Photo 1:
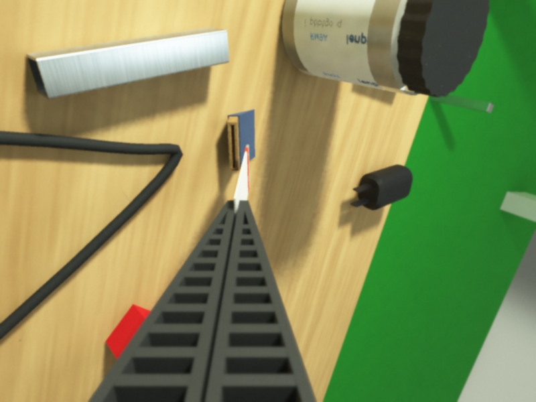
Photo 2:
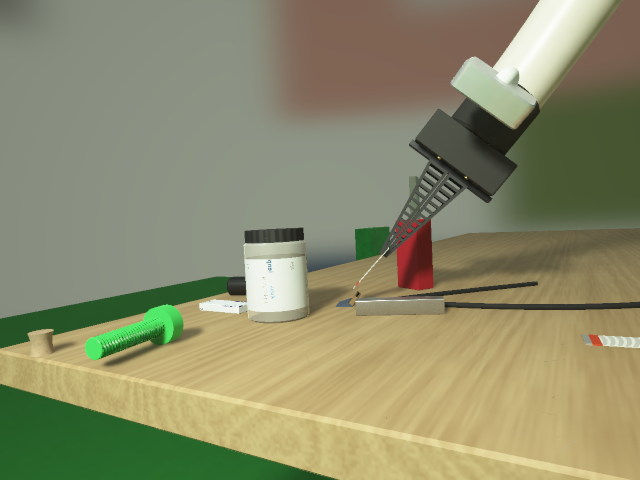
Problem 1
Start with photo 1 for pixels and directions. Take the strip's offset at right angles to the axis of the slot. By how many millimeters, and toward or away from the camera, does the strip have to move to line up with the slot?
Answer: 8.3 mm toward the camera.
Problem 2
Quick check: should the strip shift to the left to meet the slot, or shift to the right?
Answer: It should shift to the left.
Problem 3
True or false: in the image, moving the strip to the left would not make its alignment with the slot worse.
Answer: True
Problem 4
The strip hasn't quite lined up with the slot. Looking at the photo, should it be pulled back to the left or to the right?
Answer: It should be pulled back to the left.
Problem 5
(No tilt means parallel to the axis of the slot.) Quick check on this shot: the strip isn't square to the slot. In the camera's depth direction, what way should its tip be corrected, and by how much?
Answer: Away from the camera, 2°
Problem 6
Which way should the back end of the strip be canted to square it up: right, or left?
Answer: It should be canted right.
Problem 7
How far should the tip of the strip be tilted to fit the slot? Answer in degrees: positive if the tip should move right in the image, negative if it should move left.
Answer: -2°
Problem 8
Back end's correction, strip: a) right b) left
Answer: a
